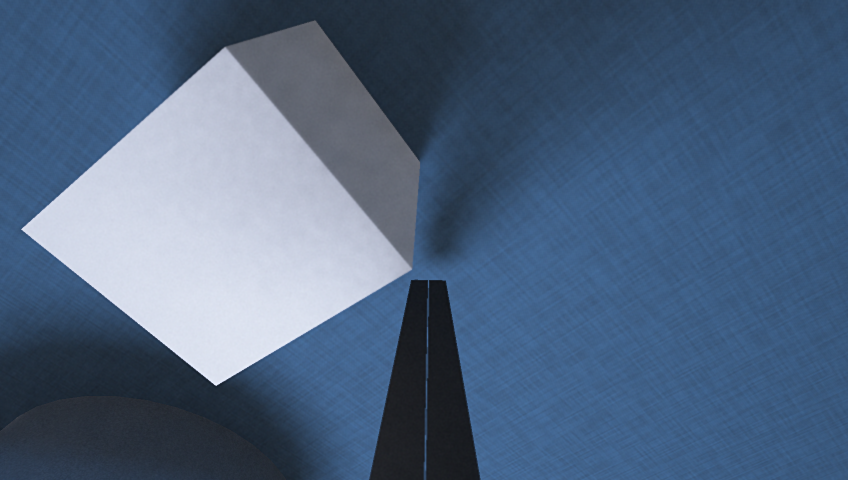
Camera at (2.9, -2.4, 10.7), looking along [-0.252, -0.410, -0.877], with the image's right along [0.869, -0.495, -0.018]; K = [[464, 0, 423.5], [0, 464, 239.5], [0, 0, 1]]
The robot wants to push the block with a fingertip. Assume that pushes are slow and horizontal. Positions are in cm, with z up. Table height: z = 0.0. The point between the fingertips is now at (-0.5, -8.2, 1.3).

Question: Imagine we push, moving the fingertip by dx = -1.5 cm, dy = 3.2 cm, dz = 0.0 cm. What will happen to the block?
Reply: It slides, and turns clockwise by about 20° (seen from above).

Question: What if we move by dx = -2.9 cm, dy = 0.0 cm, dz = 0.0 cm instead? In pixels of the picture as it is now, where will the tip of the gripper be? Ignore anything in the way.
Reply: (331, 339)
